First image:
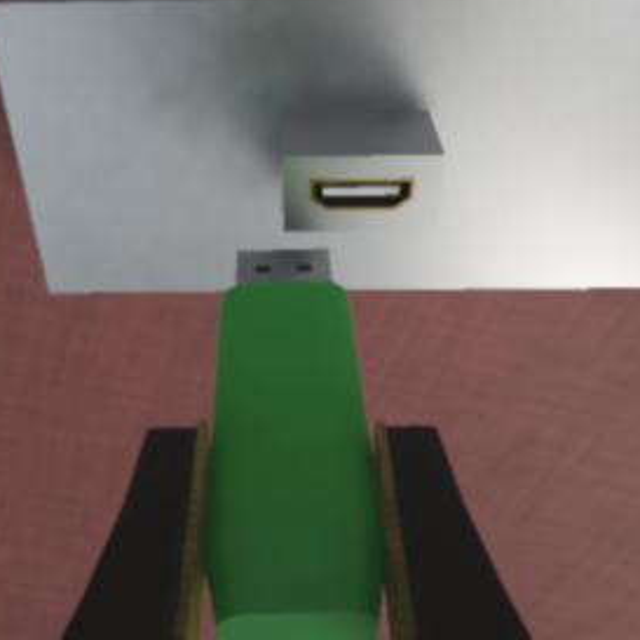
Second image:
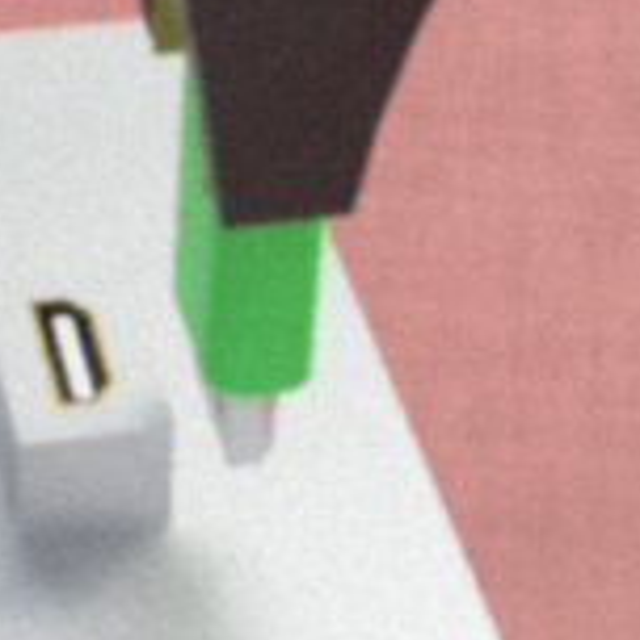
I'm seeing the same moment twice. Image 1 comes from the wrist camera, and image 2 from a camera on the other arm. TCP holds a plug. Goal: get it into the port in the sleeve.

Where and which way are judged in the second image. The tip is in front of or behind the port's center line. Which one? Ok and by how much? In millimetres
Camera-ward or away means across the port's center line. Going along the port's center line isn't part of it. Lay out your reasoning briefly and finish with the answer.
The second image: tip at (235,416), port at (73,349)
The first image: tip at (282,259), port at (361,194)
Let g be the gap along the axis, d the offset away from the second image's camera, and s the offset to the right in the second image
s ≈ 14.4 mm
In the second image it looks -5.6 mm out along the axis: 0.77 g + 0.64 d - 0.02 s = -5.6
In the first image it looks -13.6 mm across the axis (right is positive): 0.92 d - 0.39 s = -13.6
Solving: g = 0.3 mm, d = -8.7 mm
So: 8.7 mm in front
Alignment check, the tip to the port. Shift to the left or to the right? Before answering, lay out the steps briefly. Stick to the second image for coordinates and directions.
Tip at (235,416), port at (73,349)
Gap along the axis ≈ 0.3 mm
Pushed straight in, it lands at (234,419)
Its miss has a component of 164.3 px to the right
Scale that way ≈ 11.38 px/mm
Offset = 164.3 / 11.38 = 14.4 mm
So: Left
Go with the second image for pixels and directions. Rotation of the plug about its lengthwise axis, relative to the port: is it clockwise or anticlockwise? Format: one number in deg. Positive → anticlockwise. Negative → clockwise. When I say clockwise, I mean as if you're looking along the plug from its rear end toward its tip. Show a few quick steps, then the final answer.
Across its tip, its midline runs from (209,419) to (260,413)
Matched to the port, that would run from (209,419) to (260,413)
So it's rolled about 0°
So: 0
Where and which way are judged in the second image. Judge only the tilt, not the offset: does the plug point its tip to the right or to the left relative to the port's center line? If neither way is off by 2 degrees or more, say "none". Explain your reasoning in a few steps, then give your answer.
Tip at (235,416)
10 mm back along its center line: (241,325)
If it were straight, that would be at (240,327)
The difference has a component of 0.9 px to the right
At about 11.76 px/mm, that's 0.9 / 11.76 = 0.1 mm
Its rear end leans asin(0.1 / 10) = 1° that way, so its tip points to the left
So: none
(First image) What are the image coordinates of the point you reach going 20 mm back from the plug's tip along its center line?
(287,370)
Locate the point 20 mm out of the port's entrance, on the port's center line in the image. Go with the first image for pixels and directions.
(378,297)
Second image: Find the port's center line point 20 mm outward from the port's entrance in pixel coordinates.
(76,169)
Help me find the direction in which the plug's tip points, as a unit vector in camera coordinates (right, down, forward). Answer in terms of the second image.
[-0.06, 0.86, 0.50]
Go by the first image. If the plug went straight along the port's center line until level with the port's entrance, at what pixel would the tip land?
(282,258)
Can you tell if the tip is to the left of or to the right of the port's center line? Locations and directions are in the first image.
Left
